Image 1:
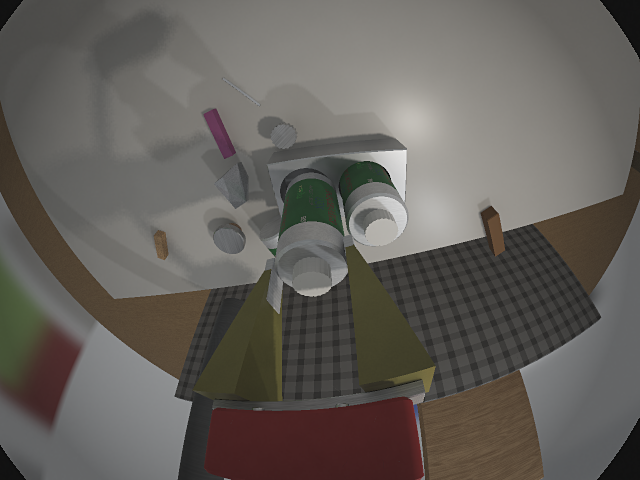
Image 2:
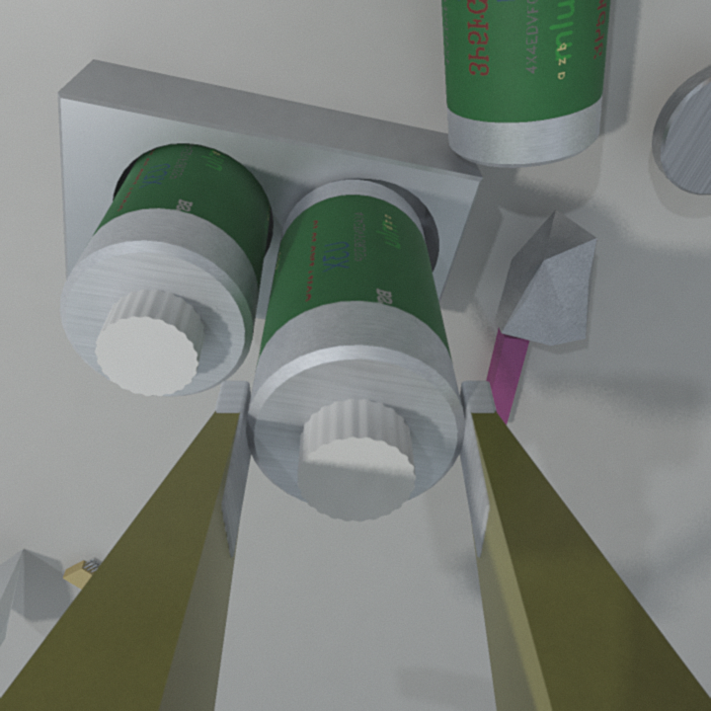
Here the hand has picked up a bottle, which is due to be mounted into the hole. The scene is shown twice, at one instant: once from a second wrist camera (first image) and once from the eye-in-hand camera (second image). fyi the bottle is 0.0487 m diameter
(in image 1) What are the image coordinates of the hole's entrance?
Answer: [306, 193]

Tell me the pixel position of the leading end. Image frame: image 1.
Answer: [311, 194]

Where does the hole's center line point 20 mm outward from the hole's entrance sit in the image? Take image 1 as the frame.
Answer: [305, 203]

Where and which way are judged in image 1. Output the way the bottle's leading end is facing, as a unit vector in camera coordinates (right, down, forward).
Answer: [-0.01, -0.64, 0.77]

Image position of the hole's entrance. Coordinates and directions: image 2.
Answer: [363, 251]

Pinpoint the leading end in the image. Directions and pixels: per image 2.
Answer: [352, 246]

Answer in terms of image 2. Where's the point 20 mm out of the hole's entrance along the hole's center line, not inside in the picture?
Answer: [366, 281]

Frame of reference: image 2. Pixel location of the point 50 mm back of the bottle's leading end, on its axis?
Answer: [353, 325]

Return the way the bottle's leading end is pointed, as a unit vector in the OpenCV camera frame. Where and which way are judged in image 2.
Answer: [-0.01, -0.57, 0.82]

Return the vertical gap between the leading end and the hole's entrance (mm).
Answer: 1.3 mm

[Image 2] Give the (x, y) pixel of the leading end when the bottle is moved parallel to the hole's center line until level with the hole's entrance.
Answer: [352, 244]

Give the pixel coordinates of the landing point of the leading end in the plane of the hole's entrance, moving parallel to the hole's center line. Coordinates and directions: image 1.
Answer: [311, 193]

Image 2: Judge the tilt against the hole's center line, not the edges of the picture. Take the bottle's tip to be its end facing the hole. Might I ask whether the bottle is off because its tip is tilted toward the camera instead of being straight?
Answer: No

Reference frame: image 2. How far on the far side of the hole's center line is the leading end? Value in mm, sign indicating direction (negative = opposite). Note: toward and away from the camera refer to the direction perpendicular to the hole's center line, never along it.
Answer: -2.8

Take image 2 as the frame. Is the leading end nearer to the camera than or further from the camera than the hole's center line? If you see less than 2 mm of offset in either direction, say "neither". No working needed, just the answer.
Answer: Nearer

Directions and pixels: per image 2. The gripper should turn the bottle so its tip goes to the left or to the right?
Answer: So the tip goes to the left.

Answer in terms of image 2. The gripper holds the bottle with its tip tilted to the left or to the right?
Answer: The tip is tilted to the right.

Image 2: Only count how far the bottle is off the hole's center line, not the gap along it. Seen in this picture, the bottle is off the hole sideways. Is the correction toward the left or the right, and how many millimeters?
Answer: Toward the right, 3.6 mm

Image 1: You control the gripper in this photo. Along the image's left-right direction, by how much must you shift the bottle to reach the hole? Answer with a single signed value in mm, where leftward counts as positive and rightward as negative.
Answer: +4.6 mm
